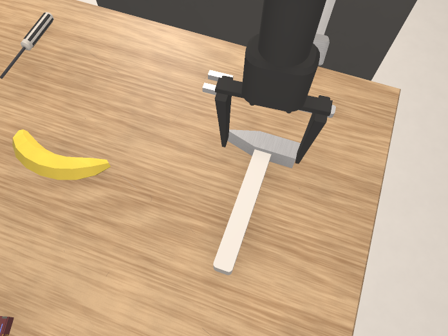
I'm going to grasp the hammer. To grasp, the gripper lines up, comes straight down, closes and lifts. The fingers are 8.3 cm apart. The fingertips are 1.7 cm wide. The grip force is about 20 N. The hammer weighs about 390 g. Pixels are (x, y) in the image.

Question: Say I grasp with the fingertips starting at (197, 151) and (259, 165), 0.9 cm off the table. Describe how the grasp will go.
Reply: A finger hits the hammer on the way in.
